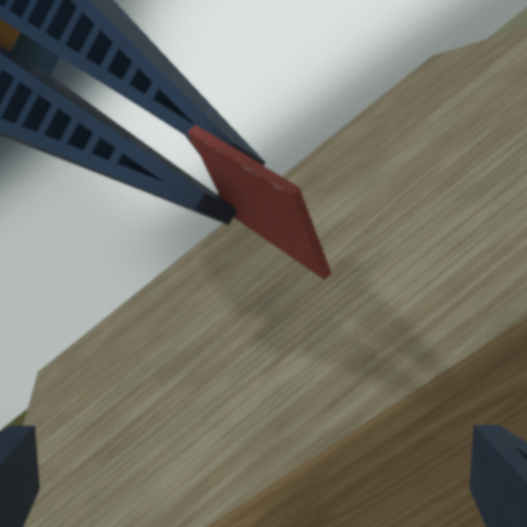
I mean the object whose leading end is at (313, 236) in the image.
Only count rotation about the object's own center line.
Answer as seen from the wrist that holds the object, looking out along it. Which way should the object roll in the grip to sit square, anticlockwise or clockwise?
Clockwise
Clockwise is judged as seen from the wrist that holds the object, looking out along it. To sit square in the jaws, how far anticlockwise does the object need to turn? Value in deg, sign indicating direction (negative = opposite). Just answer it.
-27
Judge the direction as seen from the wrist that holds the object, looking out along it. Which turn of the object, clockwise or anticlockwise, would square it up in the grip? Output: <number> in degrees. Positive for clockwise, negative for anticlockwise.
27
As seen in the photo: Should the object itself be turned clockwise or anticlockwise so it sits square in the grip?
Anticlockwise
